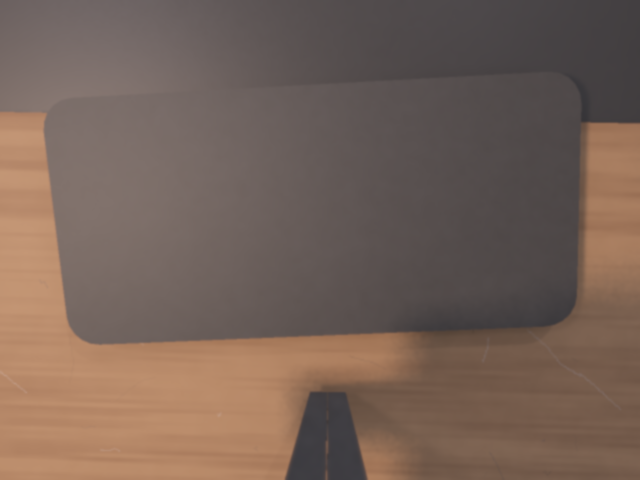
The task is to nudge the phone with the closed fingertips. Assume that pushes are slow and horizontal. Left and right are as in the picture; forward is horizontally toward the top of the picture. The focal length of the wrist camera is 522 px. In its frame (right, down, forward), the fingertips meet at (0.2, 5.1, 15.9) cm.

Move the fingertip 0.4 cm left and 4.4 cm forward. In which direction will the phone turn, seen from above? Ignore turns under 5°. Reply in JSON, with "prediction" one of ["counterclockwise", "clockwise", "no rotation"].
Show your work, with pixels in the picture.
The push goes from (327, 407) to (314, 266).
In the picture, it goes mostly up.
The center of mass is at (314, 213).
The push's line passes through the center of mass.
Pushing up, through the center of mass, slides it with almost no turn.
Answer: {"prediction": "no rotation"}
